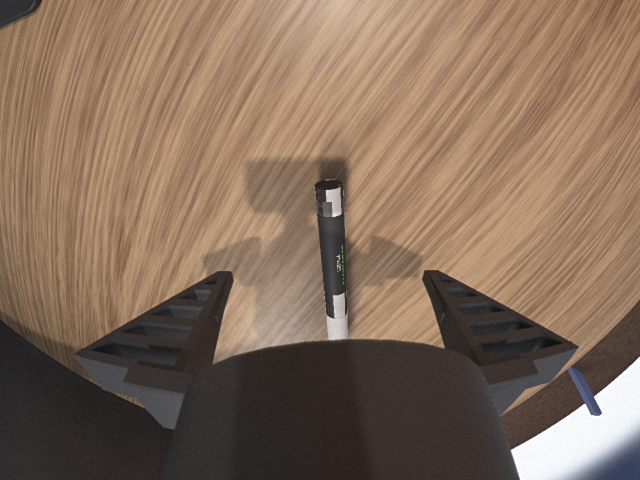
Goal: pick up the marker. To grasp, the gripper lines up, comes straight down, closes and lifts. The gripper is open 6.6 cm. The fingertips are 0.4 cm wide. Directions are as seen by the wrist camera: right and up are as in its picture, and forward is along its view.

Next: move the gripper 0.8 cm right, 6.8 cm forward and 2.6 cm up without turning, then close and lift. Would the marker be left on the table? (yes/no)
yes
